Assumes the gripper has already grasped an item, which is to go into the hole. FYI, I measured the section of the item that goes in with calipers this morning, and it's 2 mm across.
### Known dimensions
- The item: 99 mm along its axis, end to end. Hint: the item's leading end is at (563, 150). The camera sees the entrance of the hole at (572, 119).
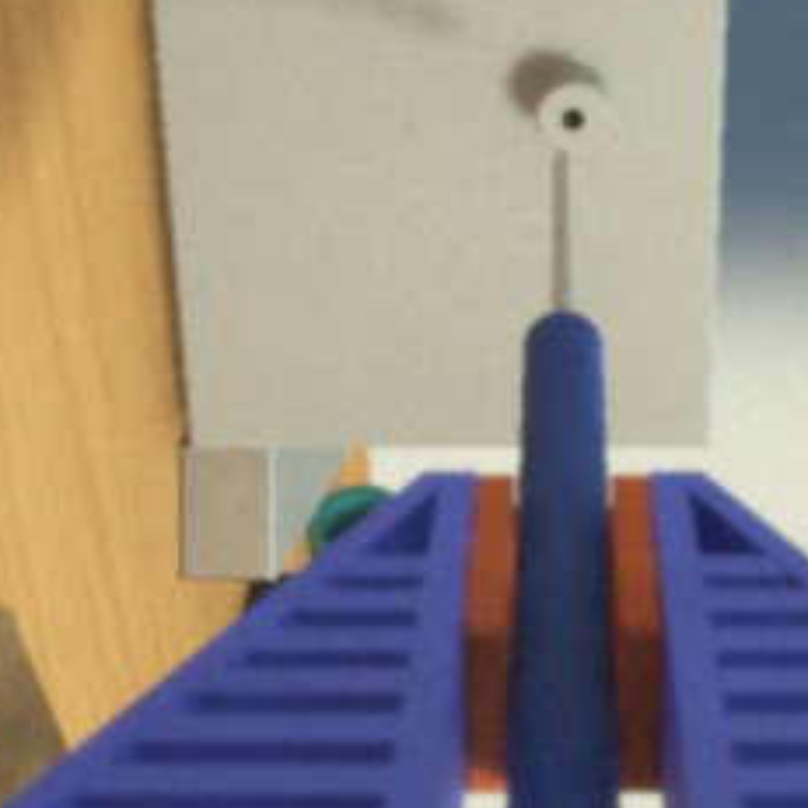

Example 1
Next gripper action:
Shift the item 1.0 mm right and 2.6 mm away from the camera. Then guide it straight in.
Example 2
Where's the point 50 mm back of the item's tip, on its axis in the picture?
(563, 423)
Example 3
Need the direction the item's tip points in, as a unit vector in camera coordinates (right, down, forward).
[0.00, -0.37, 0.93]
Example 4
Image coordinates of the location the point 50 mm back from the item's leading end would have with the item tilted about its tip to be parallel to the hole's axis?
(563, 423)
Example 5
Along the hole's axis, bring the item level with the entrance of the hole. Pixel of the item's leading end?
(563, 96)
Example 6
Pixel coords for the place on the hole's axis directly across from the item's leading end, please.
(573, 174)
